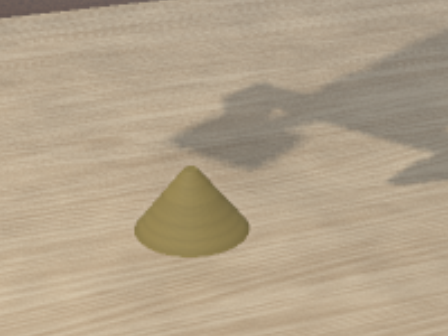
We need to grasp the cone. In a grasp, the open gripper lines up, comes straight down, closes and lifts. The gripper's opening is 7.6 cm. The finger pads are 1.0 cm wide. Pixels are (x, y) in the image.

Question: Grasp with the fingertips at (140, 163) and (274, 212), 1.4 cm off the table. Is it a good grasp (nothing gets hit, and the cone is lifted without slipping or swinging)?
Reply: No.
